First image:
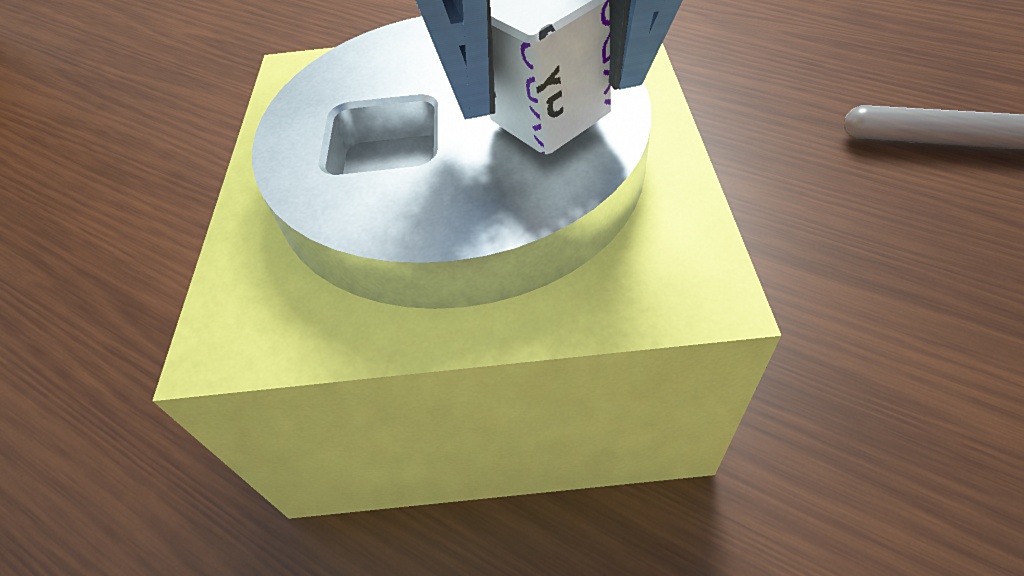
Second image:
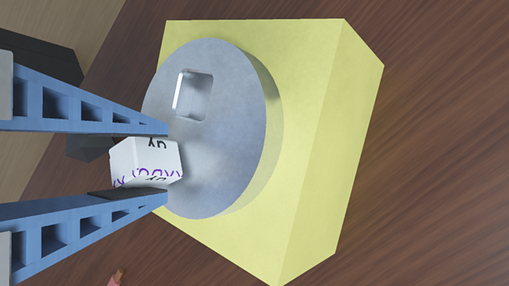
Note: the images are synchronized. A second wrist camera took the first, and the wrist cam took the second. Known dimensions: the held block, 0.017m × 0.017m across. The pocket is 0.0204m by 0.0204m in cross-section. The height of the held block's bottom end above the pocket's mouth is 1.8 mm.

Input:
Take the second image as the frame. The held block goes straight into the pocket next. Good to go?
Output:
No. Swing the held block's back end 4° down in the image, pivoting on its leading end. Roll it 36° clockwise, as seen from its back end. Shift the held block 32 mm up in the image and 7 mm towards the camera. Then slide it straight in.

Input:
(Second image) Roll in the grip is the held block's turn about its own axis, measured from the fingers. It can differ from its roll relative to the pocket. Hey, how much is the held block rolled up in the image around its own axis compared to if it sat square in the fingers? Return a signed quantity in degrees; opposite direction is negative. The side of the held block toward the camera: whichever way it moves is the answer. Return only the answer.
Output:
23

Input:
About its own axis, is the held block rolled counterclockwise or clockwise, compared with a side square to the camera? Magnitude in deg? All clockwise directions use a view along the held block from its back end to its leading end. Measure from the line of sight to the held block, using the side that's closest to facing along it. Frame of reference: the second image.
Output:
23° counterclockwise
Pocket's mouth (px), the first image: (380, 132)
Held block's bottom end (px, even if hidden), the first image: (550, 116)
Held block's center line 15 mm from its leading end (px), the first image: (541, 42)
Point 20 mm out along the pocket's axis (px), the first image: (350, 34)
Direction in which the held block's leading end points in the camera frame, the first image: [0.14, 0.60, 0.79]
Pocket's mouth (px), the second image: (191, 95)
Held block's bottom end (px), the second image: (168, 165)
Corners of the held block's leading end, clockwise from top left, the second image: (155, 155), (177, 142), (183, 176), (160, 187)
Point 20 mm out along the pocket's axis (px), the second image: (152, 84)
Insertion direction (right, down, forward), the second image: [0.59, 0.07, 0.81]
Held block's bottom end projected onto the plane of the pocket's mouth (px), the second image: (171, 165)
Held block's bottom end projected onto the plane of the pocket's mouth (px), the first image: (550, 124)
